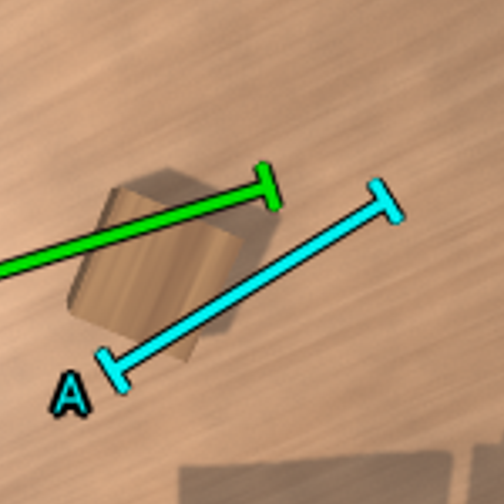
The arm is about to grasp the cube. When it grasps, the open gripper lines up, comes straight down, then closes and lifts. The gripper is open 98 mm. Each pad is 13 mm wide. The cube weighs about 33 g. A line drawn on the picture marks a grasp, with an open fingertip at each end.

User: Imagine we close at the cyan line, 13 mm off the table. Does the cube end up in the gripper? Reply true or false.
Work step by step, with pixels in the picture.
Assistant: Open fingertips: (112, 371) and (386, 201)
Way in: clear.
The fingers overlap it by 25 mm from their tips.
They meet a corner or a slope.
That's too steep for friction to hold.
Answer: false
